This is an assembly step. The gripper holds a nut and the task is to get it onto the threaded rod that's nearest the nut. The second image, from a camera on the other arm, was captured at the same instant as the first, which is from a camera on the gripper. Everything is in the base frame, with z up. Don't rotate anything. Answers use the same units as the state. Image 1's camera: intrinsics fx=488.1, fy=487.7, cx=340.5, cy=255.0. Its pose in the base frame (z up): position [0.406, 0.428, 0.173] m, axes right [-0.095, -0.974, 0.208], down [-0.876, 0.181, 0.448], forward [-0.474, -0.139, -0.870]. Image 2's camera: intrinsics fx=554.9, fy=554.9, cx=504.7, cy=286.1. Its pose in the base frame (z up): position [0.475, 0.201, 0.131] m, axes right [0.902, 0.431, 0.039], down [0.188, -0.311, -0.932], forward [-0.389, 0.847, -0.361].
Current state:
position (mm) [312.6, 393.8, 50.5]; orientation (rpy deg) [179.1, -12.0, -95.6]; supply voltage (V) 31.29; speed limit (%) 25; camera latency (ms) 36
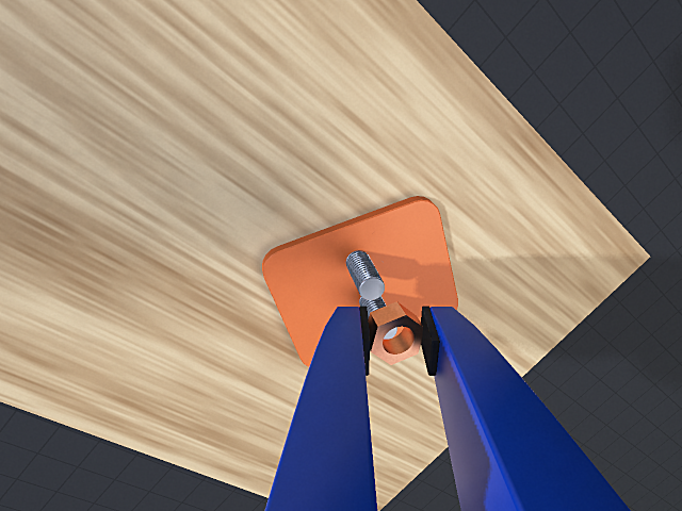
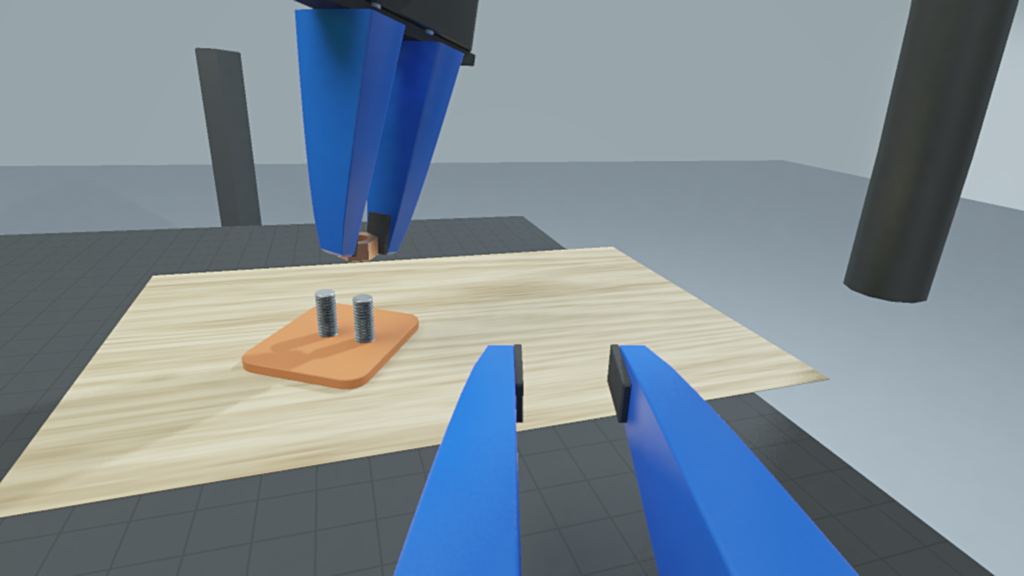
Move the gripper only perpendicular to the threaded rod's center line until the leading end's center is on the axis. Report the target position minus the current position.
[1.3, 0.0, 0.0]
